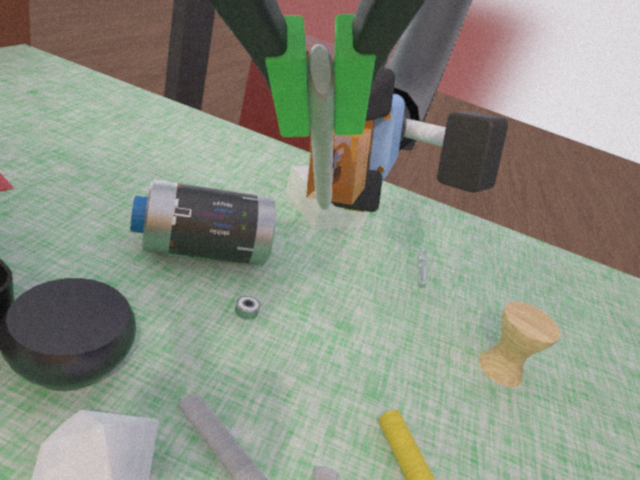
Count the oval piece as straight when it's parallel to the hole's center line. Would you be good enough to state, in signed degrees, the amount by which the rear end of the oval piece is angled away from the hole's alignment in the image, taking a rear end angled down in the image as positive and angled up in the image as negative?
-32.4°
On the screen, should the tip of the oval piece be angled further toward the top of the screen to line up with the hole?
Yes
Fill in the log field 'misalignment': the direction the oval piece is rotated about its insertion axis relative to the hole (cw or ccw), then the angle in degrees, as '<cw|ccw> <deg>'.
ccw 14.1
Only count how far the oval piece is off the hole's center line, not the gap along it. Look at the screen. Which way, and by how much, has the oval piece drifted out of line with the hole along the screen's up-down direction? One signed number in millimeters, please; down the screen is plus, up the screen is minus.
+6.9 mm
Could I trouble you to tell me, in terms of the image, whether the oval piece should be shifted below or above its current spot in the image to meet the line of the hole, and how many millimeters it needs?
Above, 6.9 mm
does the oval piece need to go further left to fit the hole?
yes
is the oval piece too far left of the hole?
no
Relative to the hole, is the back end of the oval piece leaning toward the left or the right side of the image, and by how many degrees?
Toward the right side, 11.3 degrees
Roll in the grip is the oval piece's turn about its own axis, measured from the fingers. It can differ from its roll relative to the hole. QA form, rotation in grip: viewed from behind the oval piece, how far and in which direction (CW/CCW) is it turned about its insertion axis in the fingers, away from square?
3.7° CCW
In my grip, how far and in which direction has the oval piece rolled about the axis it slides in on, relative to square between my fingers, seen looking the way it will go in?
3.7° counterclockwise
